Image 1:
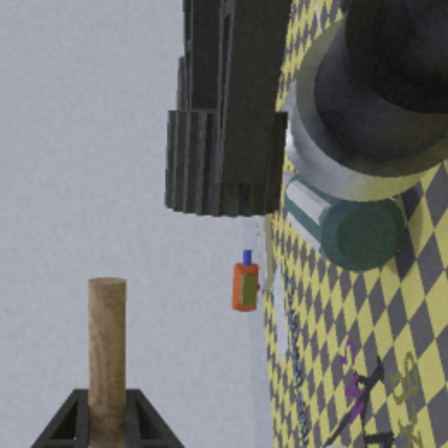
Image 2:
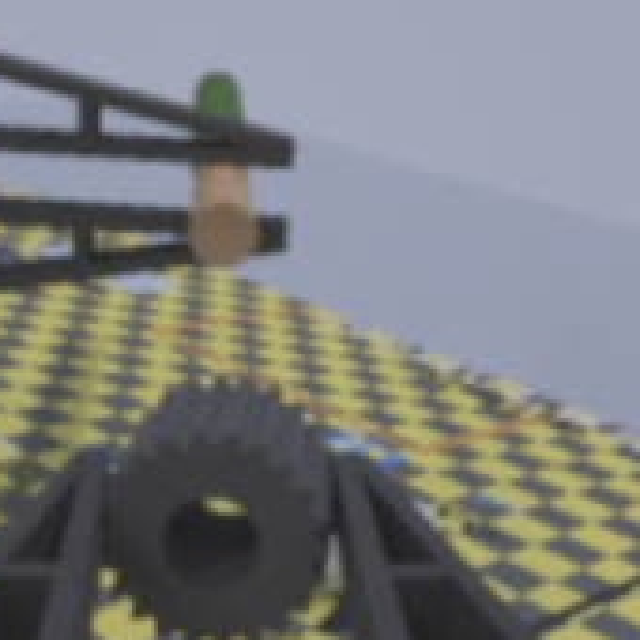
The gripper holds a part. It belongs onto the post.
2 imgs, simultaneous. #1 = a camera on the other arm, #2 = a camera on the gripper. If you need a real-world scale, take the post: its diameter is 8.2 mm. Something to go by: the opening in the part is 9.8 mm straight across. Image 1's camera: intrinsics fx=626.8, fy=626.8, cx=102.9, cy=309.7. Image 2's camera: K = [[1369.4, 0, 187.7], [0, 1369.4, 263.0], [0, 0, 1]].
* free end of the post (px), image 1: (107, 280)
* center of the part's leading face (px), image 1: (221, 206)
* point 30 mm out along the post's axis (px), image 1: (107, 134)
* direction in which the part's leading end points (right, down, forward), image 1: [0.00, 0.94, 0.33]
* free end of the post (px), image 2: (223, 235)
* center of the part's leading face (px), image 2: (230, 472)
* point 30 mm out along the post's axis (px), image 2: (226, 298)
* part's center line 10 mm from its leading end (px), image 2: (220, 507)
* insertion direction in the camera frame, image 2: [0.02, -0.23, 0.97]
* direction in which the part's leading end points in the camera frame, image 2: [0.13, -0.22, 0.97]
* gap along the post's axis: 15 mm
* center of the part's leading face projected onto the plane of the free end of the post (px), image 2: (229, 425)
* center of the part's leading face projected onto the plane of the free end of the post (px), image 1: (218, 278)
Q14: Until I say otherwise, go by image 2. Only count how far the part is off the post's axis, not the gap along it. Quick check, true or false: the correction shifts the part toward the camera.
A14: True
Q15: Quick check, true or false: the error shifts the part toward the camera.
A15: False
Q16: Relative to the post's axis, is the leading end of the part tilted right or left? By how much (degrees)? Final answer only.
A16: right, 7°
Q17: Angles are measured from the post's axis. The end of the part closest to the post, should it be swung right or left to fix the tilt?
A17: It should be swung left.
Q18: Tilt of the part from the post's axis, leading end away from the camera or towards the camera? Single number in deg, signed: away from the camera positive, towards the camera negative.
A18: 0
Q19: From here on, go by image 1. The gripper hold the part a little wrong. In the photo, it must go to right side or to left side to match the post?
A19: Left side
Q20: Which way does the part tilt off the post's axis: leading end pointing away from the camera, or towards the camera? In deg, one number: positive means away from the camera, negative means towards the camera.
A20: 7
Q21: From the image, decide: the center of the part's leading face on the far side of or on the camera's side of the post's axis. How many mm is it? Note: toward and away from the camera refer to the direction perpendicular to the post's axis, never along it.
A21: far side, 4 mm
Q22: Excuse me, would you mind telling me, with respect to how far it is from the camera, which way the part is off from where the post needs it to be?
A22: Too far from the camera
